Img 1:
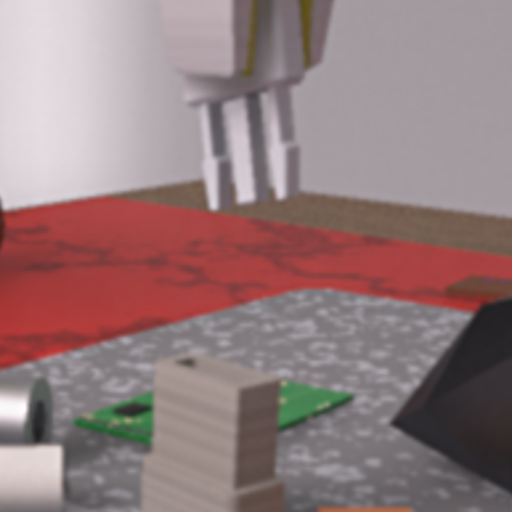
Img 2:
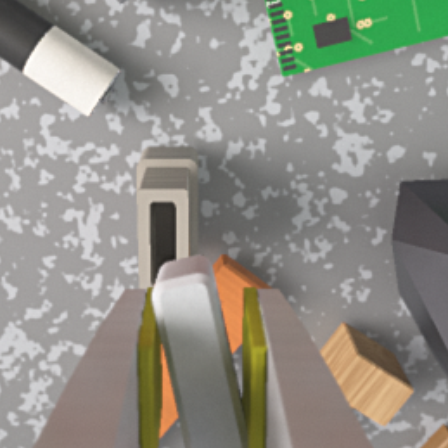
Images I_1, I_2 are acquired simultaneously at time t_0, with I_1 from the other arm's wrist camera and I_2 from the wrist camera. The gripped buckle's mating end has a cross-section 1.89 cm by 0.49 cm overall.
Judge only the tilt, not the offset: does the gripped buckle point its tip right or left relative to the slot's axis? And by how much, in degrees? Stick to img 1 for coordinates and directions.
right, 8°
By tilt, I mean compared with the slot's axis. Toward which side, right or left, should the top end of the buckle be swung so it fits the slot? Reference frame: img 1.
right
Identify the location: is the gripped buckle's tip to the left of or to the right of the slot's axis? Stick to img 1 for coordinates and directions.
right
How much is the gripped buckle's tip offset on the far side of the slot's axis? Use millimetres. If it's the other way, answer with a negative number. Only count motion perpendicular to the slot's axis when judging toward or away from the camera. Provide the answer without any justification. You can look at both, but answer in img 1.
5.8
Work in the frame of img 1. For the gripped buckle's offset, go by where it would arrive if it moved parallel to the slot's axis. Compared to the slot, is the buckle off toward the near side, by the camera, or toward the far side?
Toward the far side, 5.8 mm.
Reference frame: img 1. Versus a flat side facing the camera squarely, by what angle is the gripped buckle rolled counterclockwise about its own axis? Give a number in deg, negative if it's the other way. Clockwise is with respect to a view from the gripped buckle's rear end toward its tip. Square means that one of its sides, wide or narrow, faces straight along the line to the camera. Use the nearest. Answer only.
-36
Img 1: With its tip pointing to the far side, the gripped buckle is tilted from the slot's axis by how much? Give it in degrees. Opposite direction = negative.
-10
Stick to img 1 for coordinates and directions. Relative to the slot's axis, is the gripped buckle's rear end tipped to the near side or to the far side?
far side
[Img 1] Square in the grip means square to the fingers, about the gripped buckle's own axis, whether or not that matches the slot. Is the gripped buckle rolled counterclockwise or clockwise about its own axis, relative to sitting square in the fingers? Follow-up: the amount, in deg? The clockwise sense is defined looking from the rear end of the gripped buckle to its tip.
counterclockwise, 12°
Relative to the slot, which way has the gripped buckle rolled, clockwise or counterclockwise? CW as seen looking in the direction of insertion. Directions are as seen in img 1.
counterclockwise
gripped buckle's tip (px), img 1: (254, 203)
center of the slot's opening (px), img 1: (216, 369)
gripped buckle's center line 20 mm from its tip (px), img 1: (243, 89)
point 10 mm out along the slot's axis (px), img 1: (218, 317)
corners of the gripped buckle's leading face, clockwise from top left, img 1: (209, 210), (285, 197), (300, 195), (225, 208)
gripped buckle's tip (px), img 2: (200, 304)
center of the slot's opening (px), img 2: (163, 245)
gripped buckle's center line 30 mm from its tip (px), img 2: (200, 359)
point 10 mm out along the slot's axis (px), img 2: (160, 262)
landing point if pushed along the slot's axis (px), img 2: (200, 242)
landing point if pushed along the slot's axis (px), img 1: (246, 362)
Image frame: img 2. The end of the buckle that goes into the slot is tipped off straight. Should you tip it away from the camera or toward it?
toward
